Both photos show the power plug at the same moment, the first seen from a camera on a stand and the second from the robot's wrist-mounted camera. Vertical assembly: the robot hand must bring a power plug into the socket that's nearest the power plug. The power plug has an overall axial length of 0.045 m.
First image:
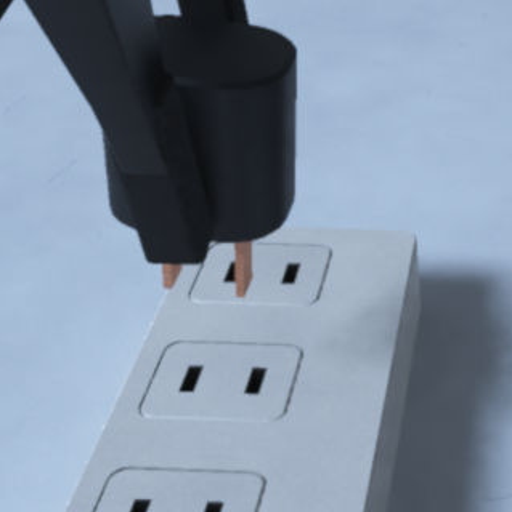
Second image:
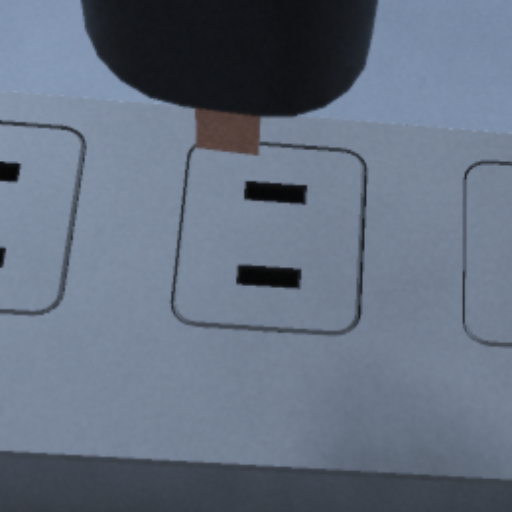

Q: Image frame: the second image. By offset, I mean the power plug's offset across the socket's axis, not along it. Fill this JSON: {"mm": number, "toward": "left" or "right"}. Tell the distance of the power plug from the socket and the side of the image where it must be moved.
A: {"mm": 3.5, "toward": "right"}

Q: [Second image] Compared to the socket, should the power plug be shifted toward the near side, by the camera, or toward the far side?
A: Toward the far side, 1.8 mm.

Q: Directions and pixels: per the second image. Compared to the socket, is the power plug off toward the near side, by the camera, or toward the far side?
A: Toward the near side, 1.8 mm.

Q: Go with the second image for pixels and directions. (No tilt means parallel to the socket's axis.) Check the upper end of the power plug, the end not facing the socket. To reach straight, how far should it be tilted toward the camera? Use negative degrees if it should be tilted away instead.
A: -7°

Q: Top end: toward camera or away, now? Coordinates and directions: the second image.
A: toward

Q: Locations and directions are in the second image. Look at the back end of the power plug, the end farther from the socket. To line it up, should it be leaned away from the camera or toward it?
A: Away

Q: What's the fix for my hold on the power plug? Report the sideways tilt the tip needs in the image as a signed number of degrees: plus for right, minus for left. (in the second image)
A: 3°
